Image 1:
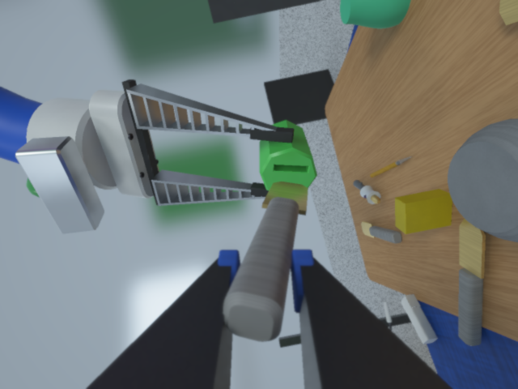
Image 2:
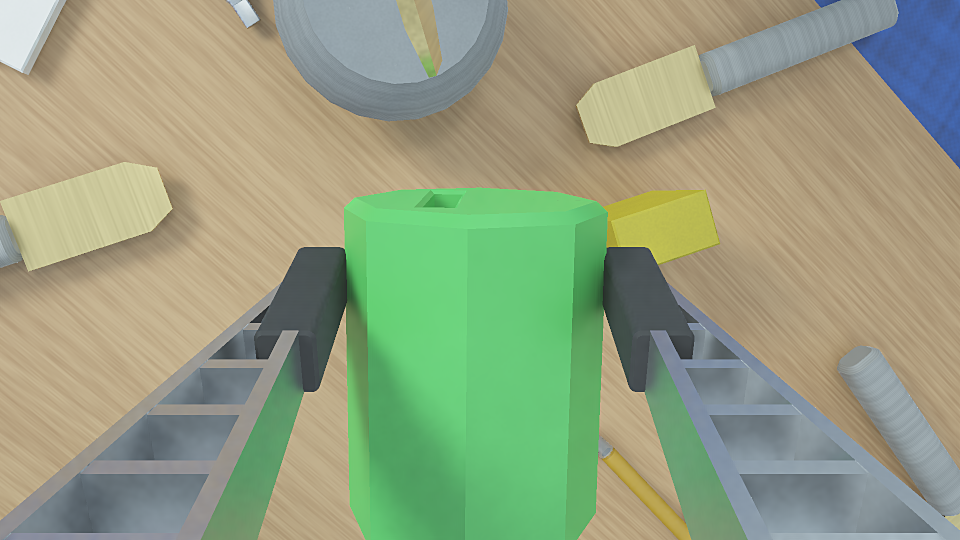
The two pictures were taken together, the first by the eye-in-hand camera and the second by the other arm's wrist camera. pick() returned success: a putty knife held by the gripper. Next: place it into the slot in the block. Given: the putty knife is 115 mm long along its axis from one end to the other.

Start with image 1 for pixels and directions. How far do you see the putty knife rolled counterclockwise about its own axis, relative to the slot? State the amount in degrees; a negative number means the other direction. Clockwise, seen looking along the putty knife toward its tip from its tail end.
-1
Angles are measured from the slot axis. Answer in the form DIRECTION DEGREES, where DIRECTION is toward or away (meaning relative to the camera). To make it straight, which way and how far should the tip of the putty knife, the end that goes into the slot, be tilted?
toward 19
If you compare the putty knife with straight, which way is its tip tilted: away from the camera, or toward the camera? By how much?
Away from the camera, 19 degrees
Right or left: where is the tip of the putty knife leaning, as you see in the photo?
right
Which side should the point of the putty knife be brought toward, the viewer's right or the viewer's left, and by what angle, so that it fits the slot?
The viewer's left, 7°
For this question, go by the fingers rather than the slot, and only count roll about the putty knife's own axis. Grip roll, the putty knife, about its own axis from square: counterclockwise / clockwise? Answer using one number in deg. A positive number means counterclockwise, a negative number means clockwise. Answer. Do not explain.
-7
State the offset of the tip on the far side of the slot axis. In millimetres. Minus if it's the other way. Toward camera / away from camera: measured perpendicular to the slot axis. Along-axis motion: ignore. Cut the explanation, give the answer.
-1.5
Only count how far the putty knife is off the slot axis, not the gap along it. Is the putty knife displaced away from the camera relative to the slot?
No
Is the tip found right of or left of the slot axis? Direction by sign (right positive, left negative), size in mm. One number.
-1.8
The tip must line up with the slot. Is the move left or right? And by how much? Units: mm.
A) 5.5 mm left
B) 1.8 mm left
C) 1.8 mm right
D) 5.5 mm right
C
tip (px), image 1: (291, 183)
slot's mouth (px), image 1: (291, 169)
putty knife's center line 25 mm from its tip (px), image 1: (287, 196)
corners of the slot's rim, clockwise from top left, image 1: (274, 165), (308, 166), (307, 172), (273, 171)
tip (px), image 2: (435, 68)
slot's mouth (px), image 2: (442, 198)
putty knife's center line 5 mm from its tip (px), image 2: (426, 36)
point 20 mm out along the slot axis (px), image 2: (443, 70)
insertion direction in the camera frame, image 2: [-0.01, 0.98, 0.19]
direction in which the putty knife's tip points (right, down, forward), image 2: [0.28, 0.88, 0.37]
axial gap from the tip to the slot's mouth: 20.2 mm
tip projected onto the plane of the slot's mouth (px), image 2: (435, 199)
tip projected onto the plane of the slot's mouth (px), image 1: (288, 167)
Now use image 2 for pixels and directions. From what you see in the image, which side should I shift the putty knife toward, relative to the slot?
The right
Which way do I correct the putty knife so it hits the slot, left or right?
right
